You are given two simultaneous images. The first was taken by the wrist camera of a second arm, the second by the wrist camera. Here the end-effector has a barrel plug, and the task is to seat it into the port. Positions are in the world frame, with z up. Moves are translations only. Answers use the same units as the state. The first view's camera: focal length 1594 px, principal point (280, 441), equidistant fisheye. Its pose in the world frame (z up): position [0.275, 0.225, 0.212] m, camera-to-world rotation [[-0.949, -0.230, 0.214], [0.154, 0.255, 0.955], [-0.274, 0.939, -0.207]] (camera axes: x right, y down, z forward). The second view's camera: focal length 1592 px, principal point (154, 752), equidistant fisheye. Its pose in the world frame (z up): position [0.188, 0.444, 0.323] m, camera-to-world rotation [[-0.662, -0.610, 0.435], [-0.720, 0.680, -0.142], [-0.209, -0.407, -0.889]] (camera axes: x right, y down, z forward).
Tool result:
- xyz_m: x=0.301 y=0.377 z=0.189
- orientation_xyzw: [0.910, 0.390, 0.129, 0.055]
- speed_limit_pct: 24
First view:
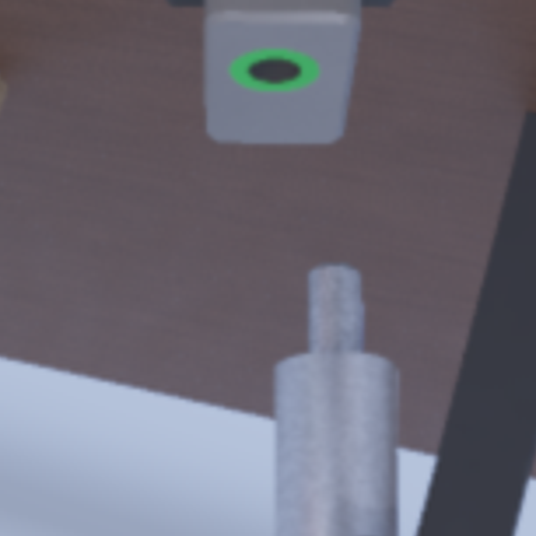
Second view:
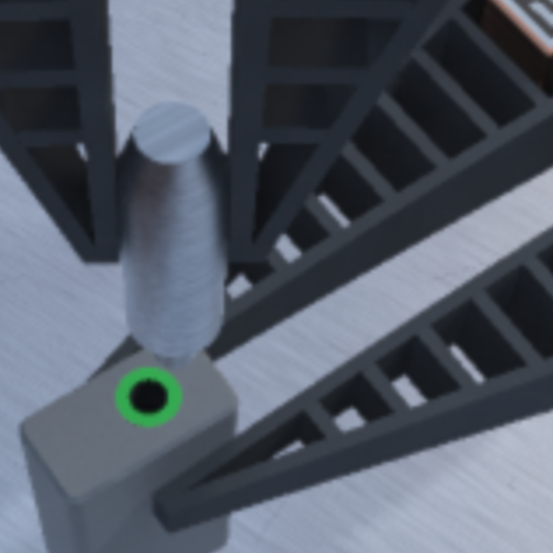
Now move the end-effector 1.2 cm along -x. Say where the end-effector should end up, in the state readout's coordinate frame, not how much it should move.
x=0.289 y=0.377 z=0.189
